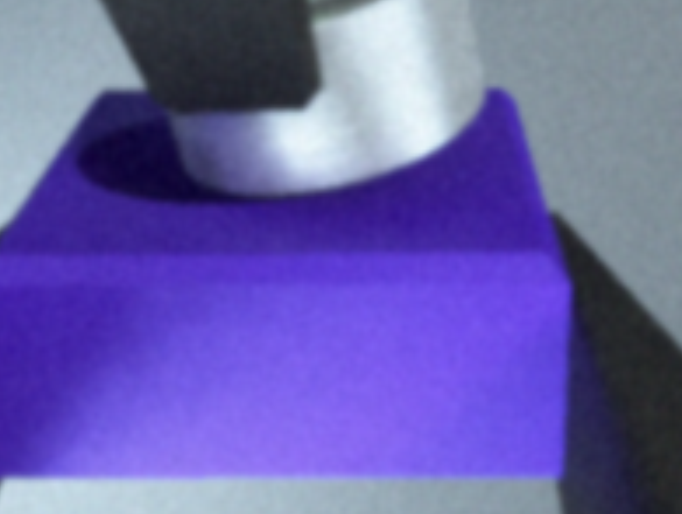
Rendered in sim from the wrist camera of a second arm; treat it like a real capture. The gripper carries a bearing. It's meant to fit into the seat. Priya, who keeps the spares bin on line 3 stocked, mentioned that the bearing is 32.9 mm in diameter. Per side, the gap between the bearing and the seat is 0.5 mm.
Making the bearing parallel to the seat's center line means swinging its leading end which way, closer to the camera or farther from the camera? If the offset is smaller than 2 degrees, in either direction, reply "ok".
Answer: closer
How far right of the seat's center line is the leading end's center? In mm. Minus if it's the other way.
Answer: +11.3
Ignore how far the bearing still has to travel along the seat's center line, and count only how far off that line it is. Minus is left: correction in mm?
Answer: -11.3 mm
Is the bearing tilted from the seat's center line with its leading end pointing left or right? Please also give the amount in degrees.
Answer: 13 degrees right
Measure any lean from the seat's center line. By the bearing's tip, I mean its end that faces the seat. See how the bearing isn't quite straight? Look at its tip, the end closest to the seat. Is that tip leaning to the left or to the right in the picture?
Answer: Right
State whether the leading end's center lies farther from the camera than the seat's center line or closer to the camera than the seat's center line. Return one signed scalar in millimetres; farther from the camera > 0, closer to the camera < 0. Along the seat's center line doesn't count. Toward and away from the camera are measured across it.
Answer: -5.8
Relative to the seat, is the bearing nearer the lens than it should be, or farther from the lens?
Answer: Nearer
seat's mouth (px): (229, 153)
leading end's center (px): (333, 118)
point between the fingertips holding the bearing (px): (319, 33)
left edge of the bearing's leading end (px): (184, 153)
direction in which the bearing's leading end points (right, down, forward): [0.22, 0.86, 0.47]
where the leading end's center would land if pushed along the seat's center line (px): (333, 166)
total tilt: 14 degrees
